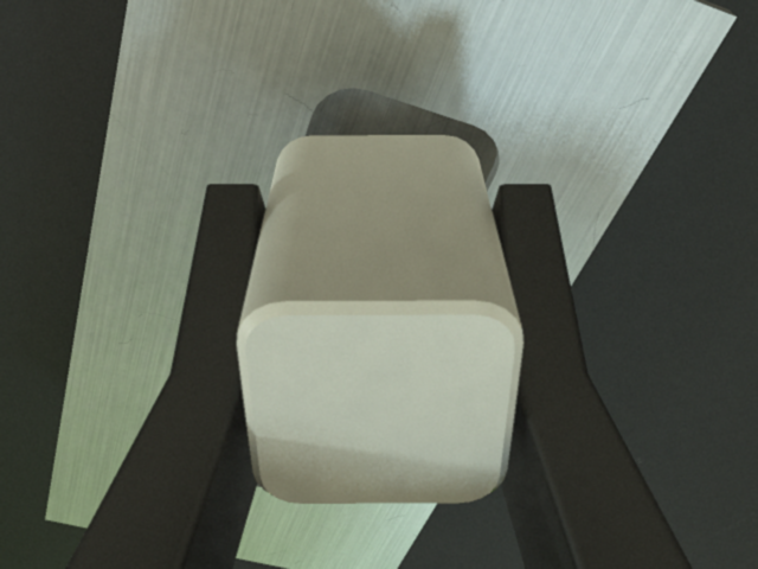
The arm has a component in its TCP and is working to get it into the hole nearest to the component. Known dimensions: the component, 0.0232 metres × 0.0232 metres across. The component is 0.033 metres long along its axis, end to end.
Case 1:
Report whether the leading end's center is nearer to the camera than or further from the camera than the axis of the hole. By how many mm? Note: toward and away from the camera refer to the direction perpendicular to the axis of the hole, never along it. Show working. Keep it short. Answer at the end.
Leading end at (378, 223), hole at (387, 191)
Gap along the axis ≈ 15.5 mm
Pushed straight in, it lands at (378, 161)
Its miss has a component of 30.0 px nearer to the camera
Scale that way ≈ 6.43 px/mm
Offset = 30.0 / 6.43 = 4.7 mm
Final answer: Nearer, 4.7 mm

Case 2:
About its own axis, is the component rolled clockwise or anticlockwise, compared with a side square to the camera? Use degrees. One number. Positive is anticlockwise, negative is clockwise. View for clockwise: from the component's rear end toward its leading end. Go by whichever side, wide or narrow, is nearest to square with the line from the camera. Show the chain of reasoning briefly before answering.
Across its leading end, its midline runs from (287, 223) to (468, 222)
Square to the camera, that would run from (288, 224) to (468, 222)
So it's rolled about 1° clockwise
Final answer: -1

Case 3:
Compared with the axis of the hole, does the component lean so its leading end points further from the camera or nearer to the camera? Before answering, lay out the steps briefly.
If it were straight, the component would be seen about 32° from end-on
It's seen about 30° from end-on
Its rear end leans 32 - 30 = 2° nearer to the camera, so its leading end points further from the camera
Final answer: Further

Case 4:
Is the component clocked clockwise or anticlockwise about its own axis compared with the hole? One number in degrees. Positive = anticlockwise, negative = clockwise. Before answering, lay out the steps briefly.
Across its leading end, its midline runs from (287, 223) to (468, 222)
Matched to the hole, that would run from (291, 196) to (461, 248)
So it's rolled about 19° anticlockwise
Final answer: +19

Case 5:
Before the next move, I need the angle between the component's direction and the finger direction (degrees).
36 deg

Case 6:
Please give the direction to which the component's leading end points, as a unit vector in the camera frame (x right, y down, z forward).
[-0.01, -0.56, 0.83]
